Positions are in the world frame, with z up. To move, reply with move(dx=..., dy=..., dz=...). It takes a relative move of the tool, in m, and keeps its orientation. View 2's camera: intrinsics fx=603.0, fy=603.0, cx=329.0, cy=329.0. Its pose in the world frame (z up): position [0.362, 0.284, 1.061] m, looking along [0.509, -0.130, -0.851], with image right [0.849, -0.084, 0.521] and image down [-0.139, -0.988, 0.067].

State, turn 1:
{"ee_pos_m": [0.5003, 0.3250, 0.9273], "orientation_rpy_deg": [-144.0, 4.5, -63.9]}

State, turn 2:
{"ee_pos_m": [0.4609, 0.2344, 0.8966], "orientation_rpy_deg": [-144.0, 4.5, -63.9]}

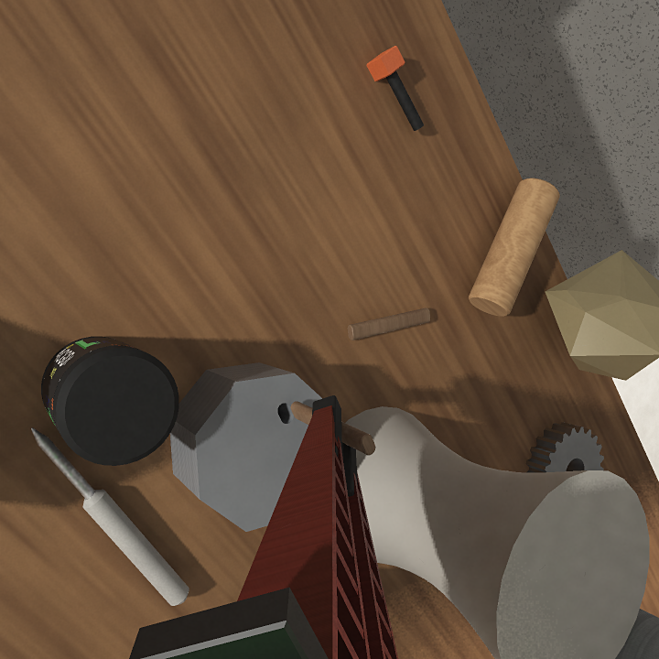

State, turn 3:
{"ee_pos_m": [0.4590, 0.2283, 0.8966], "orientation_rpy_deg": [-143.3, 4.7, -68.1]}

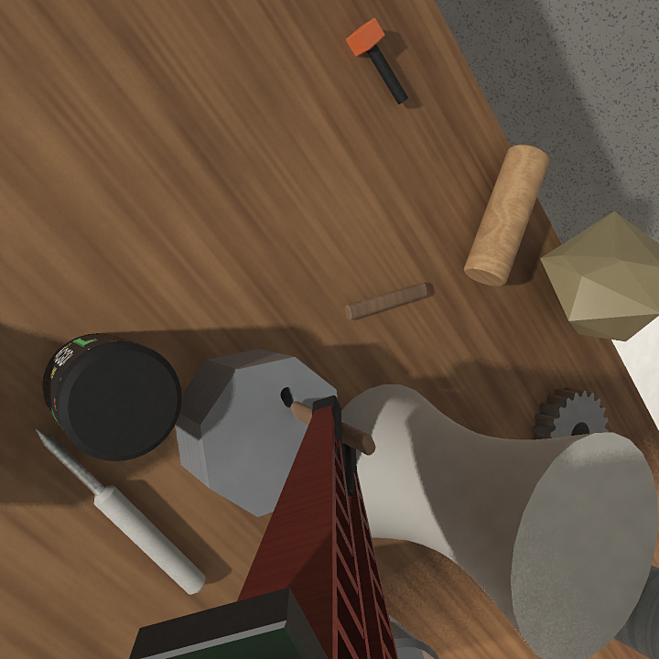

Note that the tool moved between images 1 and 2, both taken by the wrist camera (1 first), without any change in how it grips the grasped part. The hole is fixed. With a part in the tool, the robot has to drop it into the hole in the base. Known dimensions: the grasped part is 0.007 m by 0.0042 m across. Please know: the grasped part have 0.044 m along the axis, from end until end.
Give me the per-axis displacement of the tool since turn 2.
[-0.0019, -0.0061, 0.0000]
